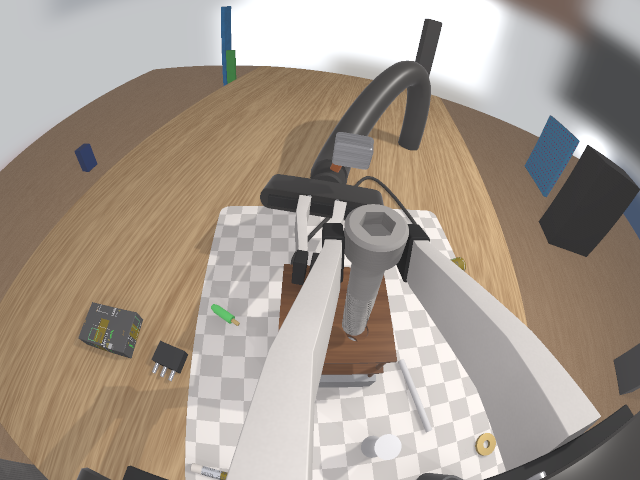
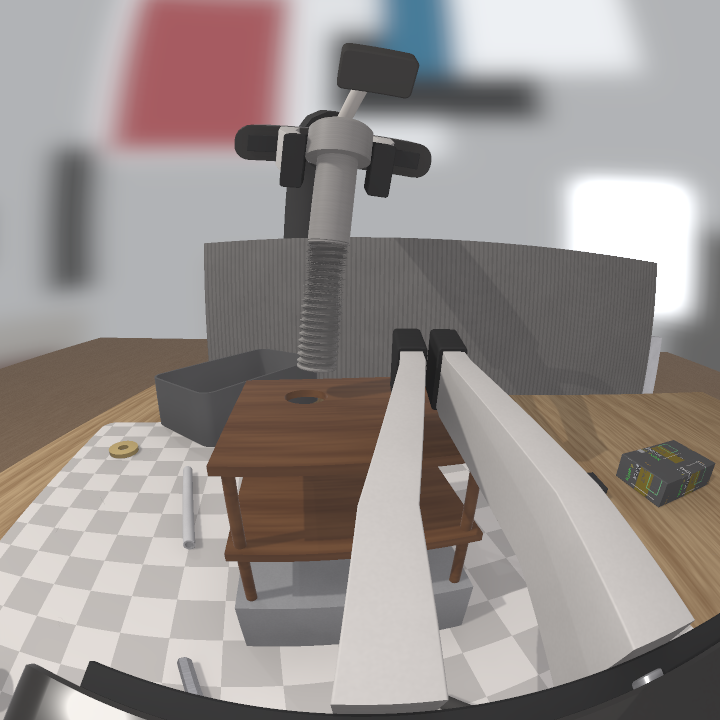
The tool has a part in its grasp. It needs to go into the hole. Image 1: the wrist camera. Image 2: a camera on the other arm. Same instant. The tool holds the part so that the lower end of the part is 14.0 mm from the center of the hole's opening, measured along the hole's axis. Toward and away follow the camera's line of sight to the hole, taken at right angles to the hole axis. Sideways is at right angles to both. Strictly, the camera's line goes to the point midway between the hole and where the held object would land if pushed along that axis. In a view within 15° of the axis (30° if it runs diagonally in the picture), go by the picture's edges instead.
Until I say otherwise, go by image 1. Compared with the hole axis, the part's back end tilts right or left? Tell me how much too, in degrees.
4.5 deg left

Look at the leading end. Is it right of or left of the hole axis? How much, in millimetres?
4 mm left

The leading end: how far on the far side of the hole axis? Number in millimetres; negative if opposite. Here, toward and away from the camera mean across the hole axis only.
-4

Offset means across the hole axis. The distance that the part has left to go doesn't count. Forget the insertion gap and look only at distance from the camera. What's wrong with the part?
Too close to the camera.

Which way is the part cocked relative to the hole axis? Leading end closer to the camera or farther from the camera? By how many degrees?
3.4 deg farther

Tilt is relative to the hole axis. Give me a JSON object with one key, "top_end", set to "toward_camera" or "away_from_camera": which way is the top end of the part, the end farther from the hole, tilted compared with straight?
{"top_end": "toward_camera"}
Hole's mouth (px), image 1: (356, 330)
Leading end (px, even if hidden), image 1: (353, 325)
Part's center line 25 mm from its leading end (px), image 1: (357, 311)
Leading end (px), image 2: (316, 367)
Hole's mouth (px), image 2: (305, 396)
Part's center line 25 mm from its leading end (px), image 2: (321, 316)
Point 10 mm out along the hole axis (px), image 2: (305, 376)
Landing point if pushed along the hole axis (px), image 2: (317, 395)
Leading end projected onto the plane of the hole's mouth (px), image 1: (350, 331)
